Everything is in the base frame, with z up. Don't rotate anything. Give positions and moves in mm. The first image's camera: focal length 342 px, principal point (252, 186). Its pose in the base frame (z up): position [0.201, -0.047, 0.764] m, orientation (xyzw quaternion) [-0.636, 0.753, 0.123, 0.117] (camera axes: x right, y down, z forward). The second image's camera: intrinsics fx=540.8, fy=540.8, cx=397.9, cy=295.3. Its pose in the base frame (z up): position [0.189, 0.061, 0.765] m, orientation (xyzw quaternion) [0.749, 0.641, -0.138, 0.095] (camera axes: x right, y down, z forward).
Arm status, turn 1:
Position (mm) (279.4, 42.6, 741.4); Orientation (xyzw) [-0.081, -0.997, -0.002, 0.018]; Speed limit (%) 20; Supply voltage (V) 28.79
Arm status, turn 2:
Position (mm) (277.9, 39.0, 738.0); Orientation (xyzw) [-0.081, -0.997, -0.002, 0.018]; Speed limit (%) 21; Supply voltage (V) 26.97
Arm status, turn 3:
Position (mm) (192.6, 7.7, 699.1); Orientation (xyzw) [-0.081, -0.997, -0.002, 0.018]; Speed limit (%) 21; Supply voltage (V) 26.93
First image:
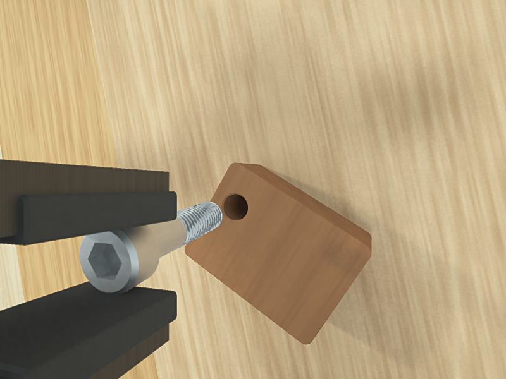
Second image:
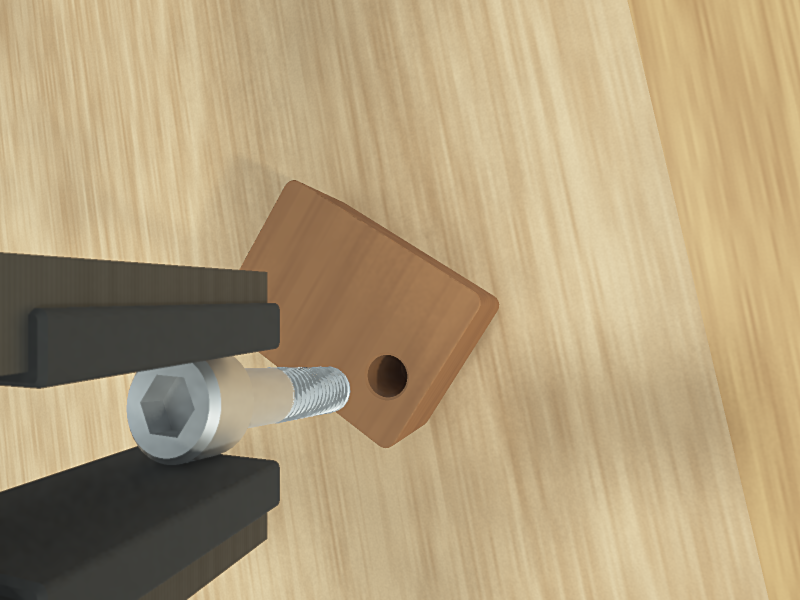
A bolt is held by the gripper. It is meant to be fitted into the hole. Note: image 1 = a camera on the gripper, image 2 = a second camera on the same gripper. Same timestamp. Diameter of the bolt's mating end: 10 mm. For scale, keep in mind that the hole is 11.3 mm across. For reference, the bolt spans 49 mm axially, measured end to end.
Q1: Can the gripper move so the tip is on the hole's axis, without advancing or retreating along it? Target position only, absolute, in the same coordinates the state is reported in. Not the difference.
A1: (193.0, 10.0, 699.1)

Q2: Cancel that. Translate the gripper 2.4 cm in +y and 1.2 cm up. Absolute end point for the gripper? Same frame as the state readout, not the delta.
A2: (192.6, 31.7, 711.1)
